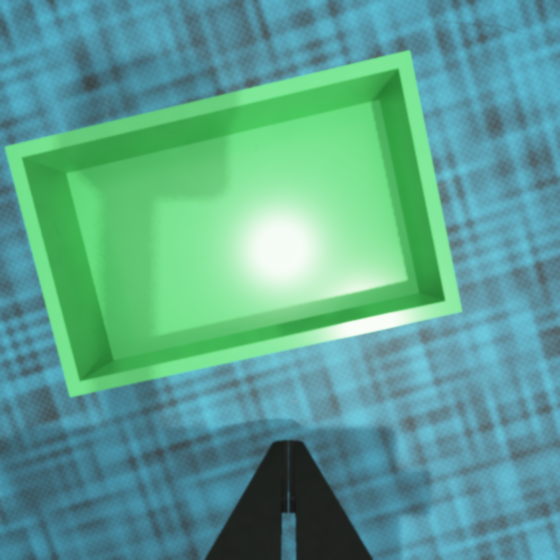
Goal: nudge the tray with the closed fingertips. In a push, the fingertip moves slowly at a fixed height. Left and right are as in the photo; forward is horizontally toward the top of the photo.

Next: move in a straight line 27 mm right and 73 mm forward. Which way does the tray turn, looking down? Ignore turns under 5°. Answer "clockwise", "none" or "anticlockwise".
anticlockwise

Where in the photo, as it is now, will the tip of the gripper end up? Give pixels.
(372, 228)

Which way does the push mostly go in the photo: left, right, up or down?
up

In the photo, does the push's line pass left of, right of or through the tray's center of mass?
Right of it

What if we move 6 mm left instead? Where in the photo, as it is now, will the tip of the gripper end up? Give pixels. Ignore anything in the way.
(269, 446)

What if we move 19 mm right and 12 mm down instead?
(340, 431)

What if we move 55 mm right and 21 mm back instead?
(452, 508)

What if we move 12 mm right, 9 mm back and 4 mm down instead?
(323, 465)

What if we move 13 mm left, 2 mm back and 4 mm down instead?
(250, 446)
